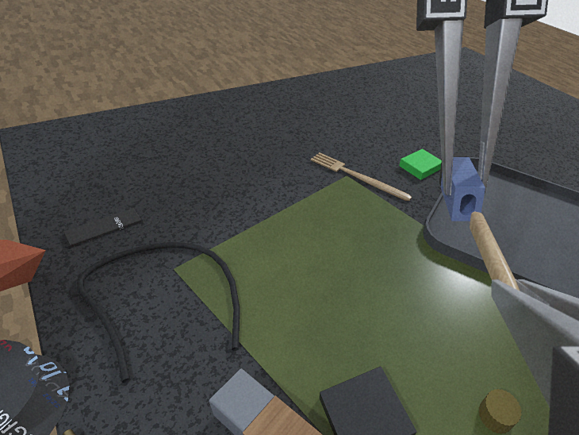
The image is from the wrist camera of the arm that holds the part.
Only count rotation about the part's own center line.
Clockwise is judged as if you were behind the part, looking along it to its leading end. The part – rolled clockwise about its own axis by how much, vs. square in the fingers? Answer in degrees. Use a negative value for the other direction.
0
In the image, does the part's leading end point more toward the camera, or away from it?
away
